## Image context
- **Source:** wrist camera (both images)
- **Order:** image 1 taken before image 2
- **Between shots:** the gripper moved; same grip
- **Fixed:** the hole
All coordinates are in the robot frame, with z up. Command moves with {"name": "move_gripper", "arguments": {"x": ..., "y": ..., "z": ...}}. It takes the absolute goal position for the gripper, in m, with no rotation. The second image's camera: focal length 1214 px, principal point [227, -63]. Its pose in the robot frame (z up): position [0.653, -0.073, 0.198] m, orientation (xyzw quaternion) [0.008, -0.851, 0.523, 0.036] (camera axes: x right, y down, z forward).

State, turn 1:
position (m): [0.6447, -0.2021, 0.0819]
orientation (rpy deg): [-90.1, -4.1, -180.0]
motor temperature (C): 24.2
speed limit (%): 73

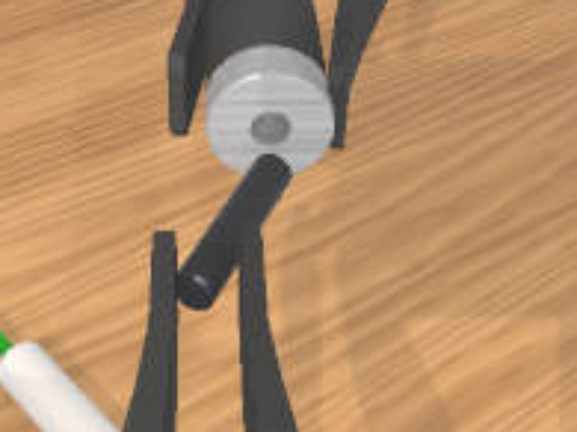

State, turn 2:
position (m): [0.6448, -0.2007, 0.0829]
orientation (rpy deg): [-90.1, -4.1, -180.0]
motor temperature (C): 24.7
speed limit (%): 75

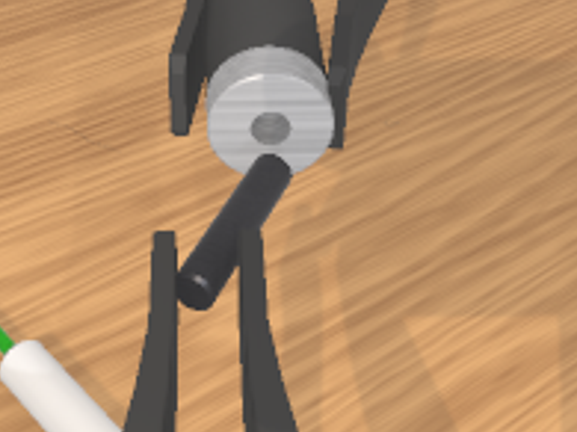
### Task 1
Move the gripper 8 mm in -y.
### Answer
{"name": "move_gripper", "arguments": {"x": 0.6448, "y": -0.2087, "z": 0.0829}}
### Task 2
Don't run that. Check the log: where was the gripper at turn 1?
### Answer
[0.6447, -0.2021, 0.0819]
